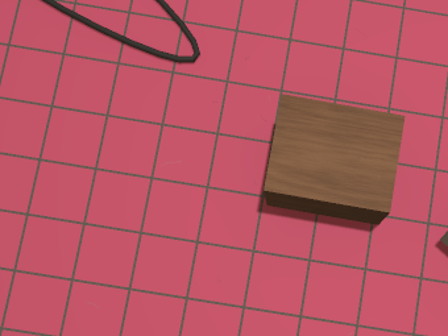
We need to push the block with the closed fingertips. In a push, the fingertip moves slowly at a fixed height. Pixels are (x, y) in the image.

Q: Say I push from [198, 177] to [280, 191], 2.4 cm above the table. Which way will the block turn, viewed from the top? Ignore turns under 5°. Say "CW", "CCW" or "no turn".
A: CCW
